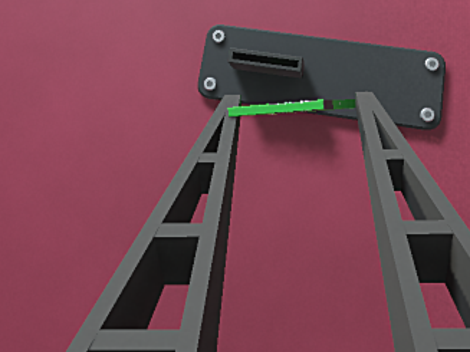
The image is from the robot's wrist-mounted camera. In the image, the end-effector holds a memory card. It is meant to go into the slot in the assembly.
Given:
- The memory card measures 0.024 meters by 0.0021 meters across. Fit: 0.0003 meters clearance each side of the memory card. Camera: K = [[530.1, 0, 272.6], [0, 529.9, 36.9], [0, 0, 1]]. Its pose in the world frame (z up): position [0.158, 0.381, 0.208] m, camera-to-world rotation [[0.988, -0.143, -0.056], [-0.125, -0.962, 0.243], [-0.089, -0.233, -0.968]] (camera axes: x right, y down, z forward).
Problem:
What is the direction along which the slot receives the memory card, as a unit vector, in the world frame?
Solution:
[0.00, 0.00, -1.00]
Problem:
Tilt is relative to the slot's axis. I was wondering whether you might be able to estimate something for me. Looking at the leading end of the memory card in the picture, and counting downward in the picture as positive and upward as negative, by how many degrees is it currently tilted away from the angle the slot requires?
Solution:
-6°
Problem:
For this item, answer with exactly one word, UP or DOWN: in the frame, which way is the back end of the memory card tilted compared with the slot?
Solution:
DOWN
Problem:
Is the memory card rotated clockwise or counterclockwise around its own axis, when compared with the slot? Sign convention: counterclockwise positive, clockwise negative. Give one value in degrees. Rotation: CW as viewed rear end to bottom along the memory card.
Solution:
11
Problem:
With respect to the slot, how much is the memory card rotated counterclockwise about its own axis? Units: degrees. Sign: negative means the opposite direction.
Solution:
11
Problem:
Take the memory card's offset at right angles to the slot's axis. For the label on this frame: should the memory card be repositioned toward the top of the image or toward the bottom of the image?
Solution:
Top
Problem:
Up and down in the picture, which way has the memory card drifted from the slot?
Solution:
Down
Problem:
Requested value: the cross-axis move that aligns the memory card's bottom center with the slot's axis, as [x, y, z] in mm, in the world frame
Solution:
[-18.0, 24.3, 0.0]
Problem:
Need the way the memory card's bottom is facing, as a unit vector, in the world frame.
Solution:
[0.37, 0.06, -0.93]
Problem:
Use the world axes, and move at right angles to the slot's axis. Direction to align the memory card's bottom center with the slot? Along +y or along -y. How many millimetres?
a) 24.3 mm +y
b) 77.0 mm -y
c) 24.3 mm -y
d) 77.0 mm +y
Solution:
a
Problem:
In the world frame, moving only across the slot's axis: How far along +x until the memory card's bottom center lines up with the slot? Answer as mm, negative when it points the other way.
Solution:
-18.0
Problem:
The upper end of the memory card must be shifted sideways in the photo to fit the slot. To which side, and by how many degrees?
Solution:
Right, 21°
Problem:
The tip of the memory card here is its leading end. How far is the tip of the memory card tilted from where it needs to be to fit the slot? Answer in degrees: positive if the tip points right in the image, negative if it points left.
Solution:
+21°
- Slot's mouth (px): [265, 59]
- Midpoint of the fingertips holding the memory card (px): [297, 99]
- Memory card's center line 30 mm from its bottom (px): [277, 108]
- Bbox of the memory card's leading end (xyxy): [284, 99, 366, 113]
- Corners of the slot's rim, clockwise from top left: [233, 51], [298, 60], [297, 67], [231, 58]
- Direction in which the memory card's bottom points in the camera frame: [0.44, 0.10, 0.89]
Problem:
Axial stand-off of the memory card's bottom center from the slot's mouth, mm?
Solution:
Unclear from nearly end-on: roughly 33 to 53 mm. A look from the side would settle it.
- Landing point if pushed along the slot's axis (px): [323, 119]
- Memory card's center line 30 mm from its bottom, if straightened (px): [324, 92]
